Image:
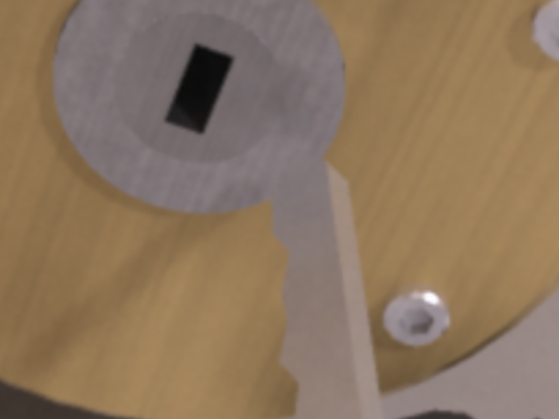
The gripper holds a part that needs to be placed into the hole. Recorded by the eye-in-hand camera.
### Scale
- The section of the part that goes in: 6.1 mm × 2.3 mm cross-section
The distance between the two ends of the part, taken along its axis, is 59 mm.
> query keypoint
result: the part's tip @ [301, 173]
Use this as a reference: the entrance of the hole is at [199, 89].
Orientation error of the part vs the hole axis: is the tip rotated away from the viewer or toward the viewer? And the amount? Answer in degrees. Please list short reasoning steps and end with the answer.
Tip at [301, 173]
20 mm back along its center line: [322, 344]
If it were straight, that would be at [296, 343]
The difference has a component of 0.1 px toward the viewer
At about 12.18 px/mm, that's 0.1 / 12.18 = 0.0 mm
Its tail end leans asin(0.0 / 20) = 0° that way
=> 0°
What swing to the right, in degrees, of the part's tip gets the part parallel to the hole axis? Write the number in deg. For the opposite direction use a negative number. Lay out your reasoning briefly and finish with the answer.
Tip at [301, 173]
20 mm back along its center line: [322, 344]
If it were straight, that would be at [296, 343]
The difference has a component of 25.8 px to the right
At about 15.08 px/mm, that's 25.8 / 15.08 = 1.7 mm
Its tail end leans asin(1.7 / 20) = 5° that way, so its tip points to the left
=> 5
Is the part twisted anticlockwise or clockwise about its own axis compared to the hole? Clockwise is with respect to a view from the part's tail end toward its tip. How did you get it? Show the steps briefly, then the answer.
Across its tip, its midline runs from [291, 180] to [310, 165]
Matched to the hole, that would run from [296, 183] to [305, 162]
So it's rolled about 28° clockwise
=> clockwise
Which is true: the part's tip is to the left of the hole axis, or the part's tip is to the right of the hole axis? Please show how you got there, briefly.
Tip at [301, 173], hole at [199, 89]
Gap along the axis ≈ 3.3 mm
Pushed straight in, it lands at [301, 147]
Its miss has a component of 105.7 px to the right
Scale that way ≈ 13.82 px/mm
Offset = 105.7 / 13.82 = 7.6 mm
=> right
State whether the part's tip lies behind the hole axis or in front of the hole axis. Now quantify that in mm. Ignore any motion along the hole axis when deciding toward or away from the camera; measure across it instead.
behind, 4.2 mm
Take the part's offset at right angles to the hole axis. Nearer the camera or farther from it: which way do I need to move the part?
Nearer the camera.
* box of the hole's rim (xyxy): [163, 42, 235, 134]
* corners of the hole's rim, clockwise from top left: [194, 42], [235, 56], [203, 134], [163, 121]
